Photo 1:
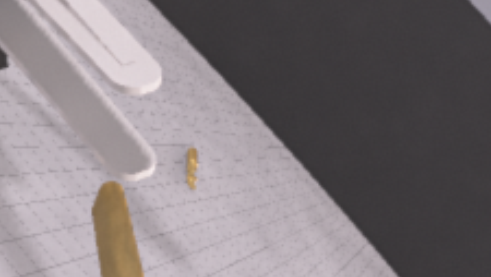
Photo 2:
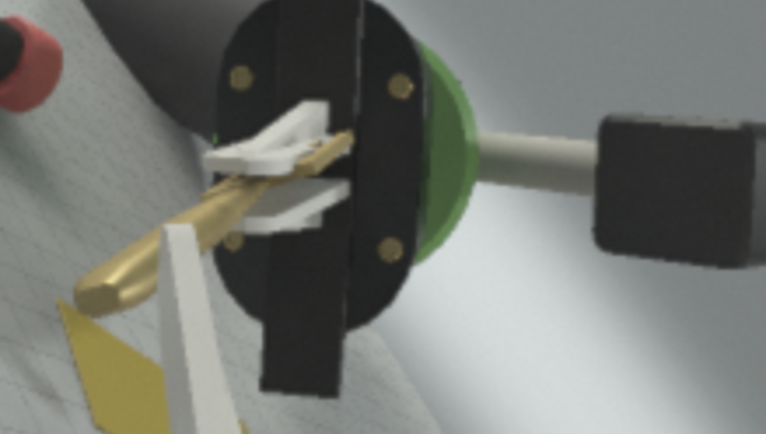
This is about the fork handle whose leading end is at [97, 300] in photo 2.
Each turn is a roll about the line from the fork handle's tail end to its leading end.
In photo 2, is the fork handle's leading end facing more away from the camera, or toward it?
Toward
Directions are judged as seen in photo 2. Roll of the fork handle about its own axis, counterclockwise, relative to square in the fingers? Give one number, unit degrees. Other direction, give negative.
21.1
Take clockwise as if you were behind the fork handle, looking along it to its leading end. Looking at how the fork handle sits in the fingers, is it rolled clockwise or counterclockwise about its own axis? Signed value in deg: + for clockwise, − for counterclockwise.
21.1
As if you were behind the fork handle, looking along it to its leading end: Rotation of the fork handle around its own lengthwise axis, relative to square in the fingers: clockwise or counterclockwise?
Clockwise
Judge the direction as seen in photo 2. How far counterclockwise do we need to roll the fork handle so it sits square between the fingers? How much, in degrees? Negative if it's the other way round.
-21.1
